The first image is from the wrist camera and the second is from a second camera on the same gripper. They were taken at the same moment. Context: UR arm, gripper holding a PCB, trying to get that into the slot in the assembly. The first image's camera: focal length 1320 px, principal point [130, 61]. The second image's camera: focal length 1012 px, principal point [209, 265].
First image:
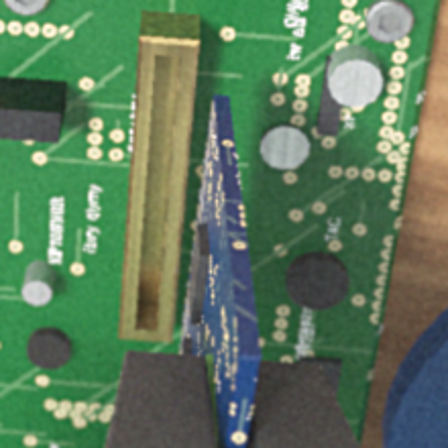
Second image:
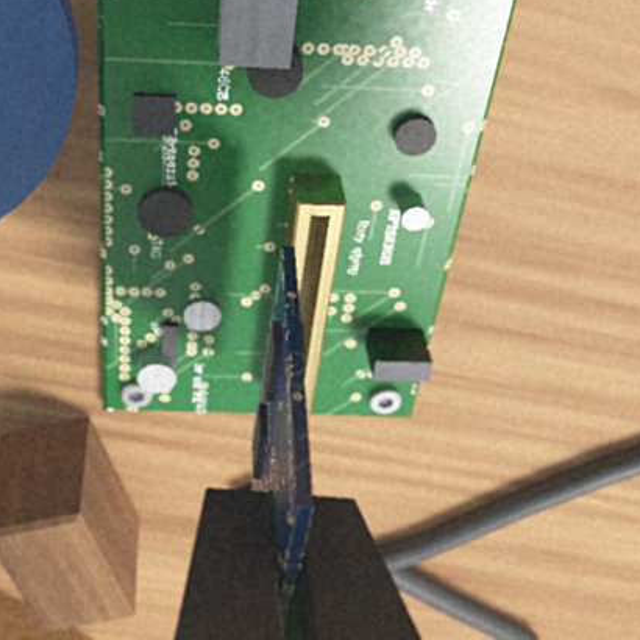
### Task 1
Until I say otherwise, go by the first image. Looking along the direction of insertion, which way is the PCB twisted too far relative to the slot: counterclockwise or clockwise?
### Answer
clockwise

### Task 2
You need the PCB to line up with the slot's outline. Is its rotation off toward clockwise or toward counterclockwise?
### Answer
It's off toward clockwise.

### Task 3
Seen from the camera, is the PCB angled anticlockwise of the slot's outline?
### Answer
No

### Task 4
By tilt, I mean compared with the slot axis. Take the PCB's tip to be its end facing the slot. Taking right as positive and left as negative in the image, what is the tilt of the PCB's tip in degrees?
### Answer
-3°

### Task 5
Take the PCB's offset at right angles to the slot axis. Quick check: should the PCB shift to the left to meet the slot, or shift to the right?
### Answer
It should shift to the left.

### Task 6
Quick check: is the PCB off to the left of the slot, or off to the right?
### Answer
It's off to the right.

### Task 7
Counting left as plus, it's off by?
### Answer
-5.1 mm
